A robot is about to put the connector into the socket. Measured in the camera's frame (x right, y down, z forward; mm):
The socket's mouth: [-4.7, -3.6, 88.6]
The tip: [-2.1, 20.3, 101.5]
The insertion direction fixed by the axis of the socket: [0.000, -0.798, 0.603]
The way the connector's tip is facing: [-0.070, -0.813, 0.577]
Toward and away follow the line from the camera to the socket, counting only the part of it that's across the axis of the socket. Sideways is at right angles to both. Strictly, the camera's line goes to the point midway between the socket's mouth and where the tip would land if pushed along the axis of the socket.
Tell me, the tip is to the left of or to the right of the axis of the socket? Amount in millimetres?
3.6 mm right
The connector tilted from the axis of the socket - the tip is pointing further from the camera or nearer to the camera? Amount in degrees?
2 degrees nearer
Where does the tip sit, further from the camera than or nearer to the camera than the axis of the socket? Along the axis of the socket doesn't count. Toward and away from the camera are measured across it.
further
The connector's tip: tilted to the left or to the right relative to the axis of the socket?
left
